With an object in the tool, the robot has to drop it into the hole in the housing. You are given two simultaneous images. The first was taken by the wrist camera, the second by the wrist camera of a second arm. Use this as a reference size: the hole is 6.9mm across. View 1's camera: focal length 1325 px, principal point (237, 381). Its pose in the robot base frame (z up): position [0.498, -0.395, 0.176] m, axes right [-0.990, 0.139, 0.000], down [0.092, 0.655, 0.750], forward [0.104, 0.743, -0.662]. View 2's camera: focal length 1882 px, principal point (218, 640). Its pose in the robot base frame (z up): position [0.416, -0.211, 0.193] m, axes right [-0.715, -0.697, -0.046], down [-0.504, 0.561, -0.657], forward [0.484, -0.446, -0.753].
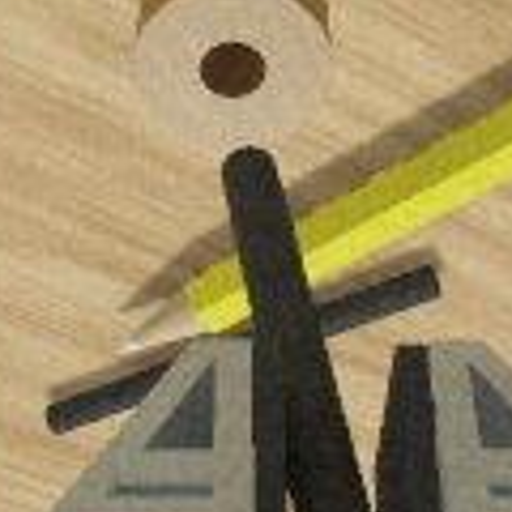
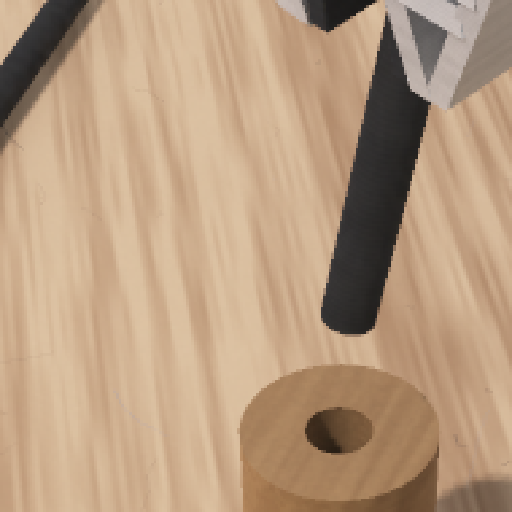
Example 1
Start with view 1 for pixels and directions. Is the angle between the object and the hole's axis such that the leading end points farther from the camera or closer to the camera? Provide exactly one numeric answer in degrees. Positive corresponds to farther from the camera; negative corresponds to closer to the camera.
+7.1
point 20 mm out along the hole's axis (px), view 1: (232, 200)
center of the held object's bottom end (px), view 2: (348, 316)
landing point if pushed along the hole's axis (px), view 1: (247, 71)
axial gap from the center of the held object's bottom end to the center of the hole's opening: 15.5 mm
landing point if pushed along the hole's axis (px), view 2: (347, 439)
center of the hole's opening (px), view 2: (339, 430)
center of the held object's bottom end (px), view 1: (248, 170)
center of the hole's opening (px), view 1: (232, 70)
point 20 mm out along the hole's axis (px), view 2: (339, 270)
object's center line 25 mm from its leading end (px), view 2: (402, 88)
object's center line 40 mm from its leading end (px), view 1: (322, 472)

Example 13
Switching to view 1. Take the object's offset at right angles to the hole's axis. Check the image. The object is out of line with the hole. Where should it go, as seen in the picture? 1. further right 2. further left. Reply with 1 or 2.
2

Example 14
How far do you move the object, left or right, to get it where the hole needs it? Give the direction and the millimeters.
1.5 mm left
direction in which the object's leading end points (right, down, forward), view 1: [-0.13, -0.66, 0.74]

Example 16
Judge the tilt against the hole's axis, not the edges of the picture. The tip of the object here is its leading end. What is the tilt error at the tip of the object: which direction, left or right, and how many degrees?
Left, 7.3°

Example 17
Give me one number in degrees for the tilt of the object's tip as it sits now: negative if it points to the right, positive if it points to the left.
+7.3°

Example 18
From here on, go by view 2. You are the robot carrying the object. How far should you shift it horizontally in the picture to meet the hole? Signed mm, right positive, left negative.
-0.8 mm

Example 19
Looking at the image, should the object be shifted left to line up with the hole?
Yes

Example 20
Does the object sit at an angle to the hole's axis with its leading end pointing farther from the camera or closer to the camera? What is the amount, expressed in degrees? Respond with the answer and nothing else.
farther, 1.0°
